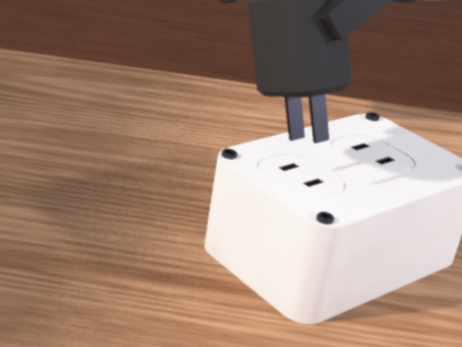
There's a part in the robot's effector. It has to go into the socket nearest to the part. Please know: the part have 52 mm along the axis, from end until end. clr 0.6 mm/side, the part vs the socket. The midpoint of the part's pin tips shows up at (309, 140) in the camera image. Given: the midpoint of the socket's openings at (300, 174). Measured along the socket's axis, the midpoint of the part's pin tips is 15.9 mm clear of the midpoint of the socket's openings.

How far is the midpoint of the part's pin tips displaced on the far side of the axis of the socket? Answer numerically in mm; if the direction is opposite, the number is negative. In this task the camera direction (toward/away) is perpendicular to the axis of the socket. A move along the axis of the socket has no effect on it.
-4
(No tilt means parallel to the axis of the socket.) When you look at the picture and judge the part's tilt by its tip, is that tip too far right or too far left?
The tip is too far right.
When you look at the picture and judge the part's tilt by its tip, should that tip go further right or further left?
The tip should go further left.
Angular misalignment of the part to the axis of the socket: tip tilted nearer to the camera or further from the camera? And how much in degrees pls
14° nearer
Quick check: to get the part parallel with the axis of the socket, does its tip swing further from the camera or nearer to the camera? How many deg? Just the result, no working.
14° further
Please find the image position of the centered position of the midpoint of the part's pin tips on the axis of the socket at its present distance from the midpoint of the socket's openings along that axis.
(309, 135)
